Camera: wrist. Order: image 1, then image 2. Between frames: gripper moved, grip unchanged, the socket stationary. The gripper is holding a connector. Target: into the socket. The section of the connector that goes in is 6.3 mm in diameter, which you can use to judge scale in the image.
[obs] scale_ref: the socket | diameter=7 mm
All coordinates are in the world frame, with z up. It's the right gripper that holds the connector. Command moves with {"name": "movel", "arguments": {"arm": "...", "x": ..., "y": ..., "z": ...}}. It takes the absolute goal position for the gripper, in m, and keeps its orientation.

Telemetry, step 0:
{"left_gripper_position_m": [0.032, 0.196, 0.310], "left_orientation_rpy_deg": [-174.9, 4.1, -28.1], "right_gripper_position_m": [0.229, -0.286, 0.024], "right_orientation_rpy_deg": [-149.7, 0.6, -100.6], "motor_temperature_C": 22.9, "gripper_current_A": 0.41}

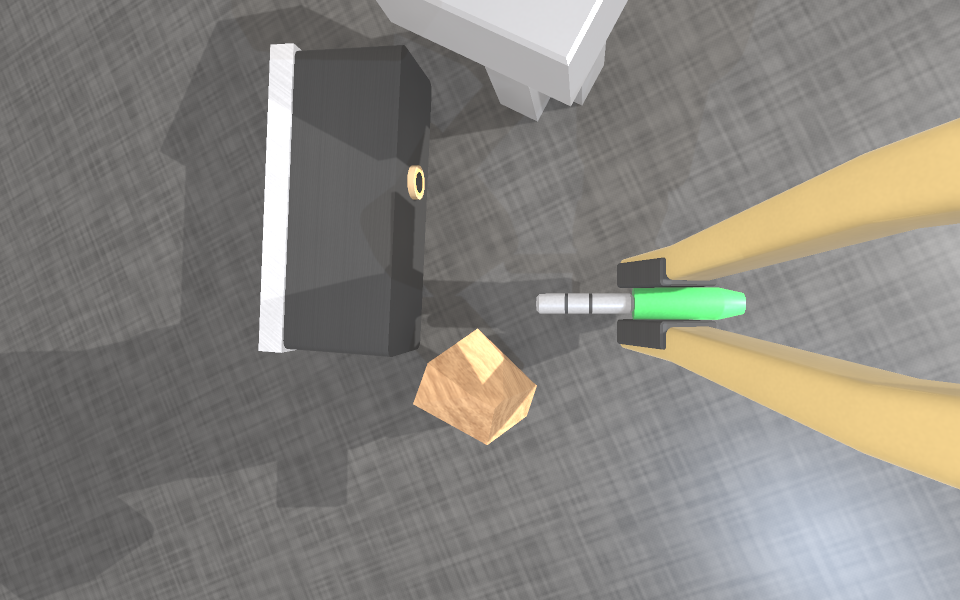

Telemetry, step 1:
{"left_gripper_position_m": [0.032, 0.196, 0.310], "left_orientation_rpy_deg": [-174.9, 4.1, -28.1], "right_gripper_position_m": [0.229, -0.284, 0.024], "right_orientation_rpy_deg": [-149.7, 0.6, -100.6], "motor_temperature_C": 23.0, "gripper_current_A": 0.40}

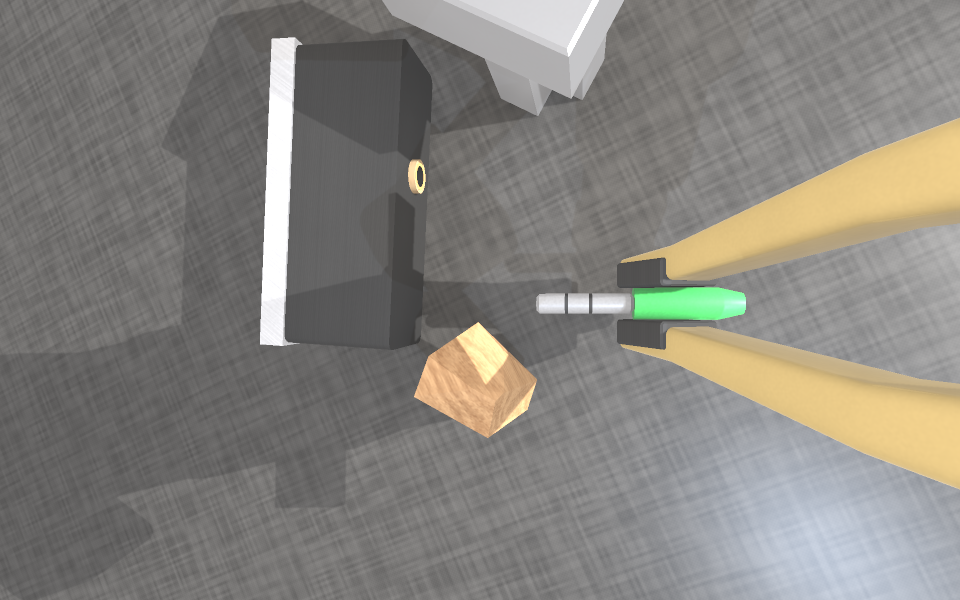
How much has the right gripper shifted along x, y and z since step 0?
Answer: [0.000, 0.002, 0.000]
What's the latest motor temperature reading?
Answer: 23.0 C
